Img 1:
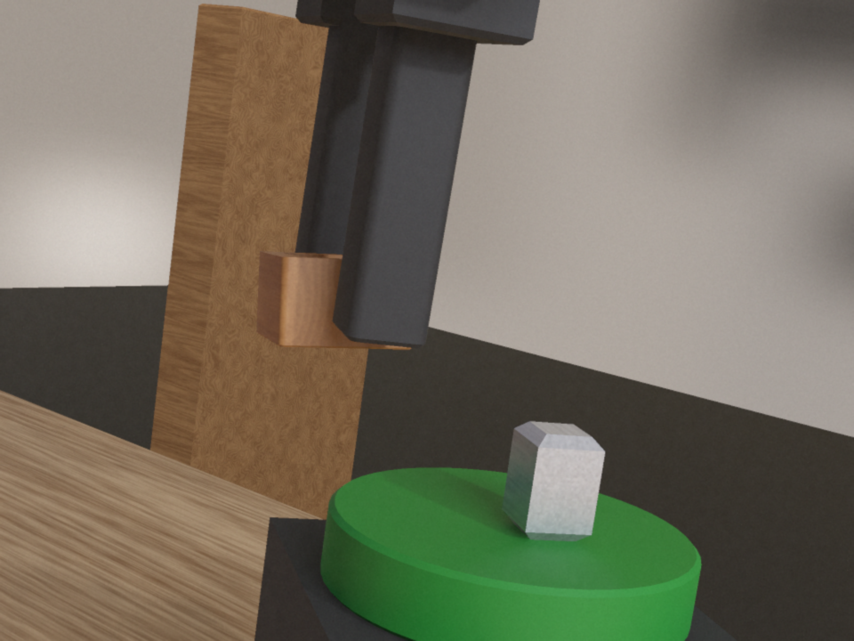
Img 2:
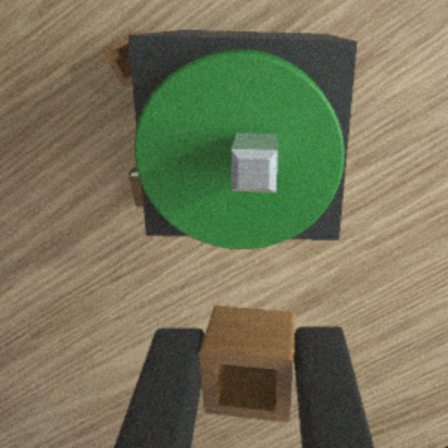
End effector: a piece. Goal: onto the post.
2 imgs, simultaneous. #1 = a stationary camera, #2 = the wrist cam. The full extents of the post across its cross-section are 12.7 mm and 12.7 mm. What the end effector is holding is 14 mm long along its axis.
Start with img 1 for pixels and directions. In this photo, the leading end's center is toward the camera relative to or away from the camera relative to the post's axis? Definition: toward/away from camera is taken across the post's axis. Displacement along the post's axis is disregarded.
Toward

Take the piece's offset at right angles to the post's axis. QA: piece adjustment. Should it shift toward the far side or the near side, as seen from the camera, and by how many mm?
Far side, 15.3 mm

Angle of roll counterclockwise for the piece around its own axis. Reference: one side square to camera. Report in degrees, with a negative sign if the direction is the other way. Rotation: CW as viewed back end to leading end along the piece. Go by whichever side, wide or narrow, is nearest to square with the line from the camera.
13

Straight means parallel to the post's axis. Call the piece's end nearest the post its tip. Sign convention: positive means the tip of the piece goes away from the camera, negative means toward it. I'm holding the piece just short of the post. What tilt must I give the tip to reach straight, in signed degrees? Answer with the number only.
4

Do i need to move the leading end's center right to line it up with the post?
Yes

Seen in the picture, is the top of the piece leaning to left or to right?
left

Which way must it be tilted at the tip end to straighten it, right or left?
left

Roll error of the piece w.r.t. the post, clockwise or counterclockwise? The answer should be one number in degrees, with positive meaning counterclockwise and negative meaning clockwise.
1
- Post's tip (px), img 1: [560, 429]
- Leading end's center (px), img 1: [331, 341]
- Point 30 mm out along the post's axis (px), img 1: [586, 264]
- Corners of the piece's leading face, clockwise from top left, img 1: [255, 332], [378, 335], [413, 349], [278, 347]
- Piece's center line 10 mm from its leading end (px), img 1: [334, 281]
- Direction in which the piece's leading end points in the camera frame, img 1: [-0.05, 1.00, 0.08]
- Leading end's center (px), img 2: [254, 338]
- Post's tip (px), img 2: [253, 173]
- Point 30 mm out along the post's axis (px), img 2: [245, 233]
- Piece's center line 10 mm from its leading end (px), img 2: [248, 372]
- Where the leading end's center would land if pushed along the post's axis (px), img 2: [256, 305]
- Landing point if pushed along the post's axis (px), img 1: [322, 414]

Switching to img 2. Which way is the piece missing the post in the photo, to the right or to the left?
It's missing it to the right.

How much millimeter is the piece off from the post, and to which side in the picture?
4.2 mm to the right
